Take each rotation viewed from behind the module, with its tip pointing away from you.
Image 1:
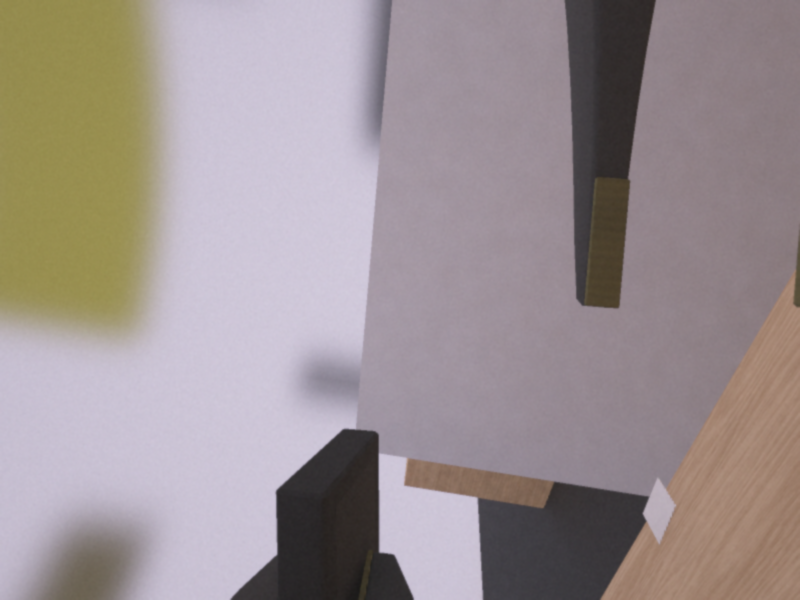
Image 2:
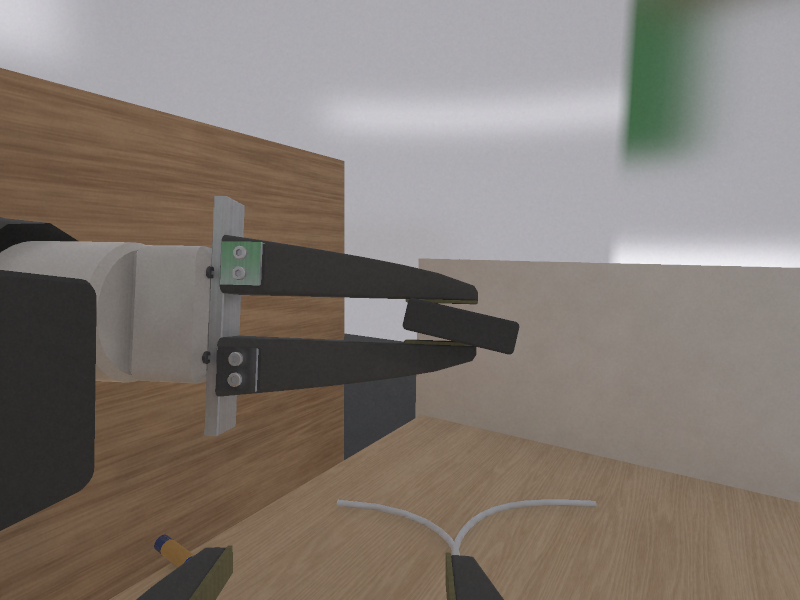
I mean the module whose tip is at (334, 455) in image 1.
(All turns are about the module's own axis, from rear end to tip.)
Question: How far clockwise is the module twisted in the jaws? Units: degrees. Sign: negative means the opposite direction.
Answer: -11

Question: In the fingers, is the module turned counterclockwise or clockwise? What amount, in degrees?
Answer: 11° counterclockwise

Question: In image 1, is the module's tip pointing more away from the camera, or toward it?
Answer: Toward
